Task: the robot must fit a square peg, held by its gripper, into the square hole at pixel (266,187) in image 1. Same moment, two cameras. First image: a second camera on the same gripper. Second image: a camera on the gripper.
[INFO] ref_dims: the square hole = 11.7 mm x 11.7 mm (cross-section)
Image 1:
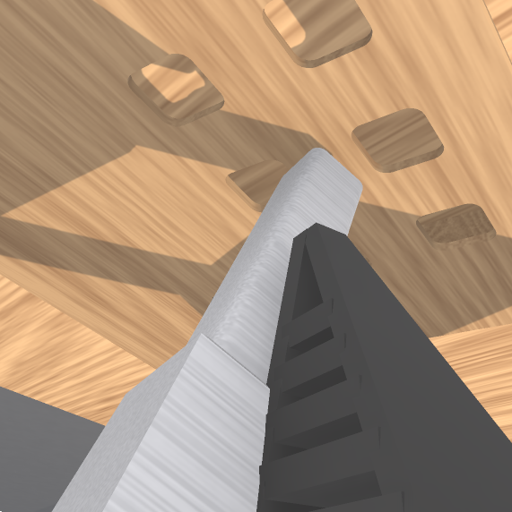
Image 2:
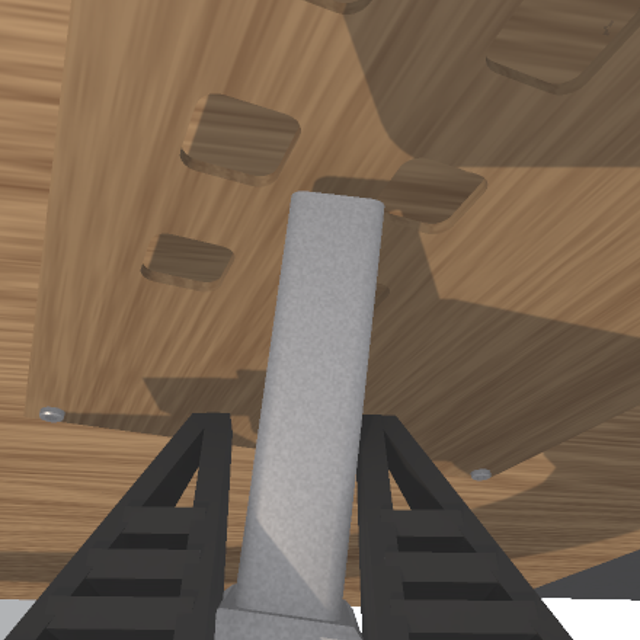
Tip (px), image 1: [321, 184]
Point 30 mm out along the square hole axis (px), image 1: [241, 352]
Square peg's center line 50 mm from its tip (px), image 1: [188, 479]
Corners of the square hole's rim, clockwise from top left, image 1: [219, 177], [276, 156], [313, 197], [258, 215]
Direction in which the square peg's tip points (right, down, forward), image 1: [0.29, -0.48, 0.83]
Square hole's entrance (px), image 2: [427, 198]
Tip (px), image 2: [336, 213]
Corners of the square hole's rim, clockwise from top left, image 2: [410, 153], [496, 180], [442, 237], [363, 216]
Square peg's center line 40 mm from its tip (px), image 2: [290, 582]
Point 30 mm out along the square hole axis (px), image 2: [460, 428]
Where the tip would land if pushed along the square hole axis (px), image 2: [334, 181]
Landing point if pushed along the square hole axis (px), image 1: [322, 161]
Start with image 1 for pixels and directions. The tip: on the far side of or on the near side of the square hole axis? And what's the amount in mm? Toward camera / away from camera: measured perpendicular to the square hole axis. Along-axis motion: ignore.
Near side, 8.2 mm
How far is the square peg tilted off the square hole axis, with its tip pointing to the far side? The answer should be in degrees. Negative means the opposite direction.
17
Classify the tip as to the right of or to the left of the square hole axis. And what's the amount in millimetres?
Right, 8.7 mm
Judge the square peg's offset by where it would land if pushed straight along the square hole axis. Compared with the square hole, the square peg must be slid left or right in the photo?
Left
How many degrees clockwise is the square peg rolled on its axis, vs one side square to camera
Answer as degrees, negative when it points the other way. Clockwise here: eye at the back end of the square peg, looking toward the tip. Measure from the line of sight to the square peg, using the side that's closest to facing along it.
21
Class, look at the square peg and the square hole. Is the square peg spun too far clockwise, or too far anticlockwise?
anticlockwise
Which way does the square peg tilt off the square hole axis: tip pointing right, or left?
Right
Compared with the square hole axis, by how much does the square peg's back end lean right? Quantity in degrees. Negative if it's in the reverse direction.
-12
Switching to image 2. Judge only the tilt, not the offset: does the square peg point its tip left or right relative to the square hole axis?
Right
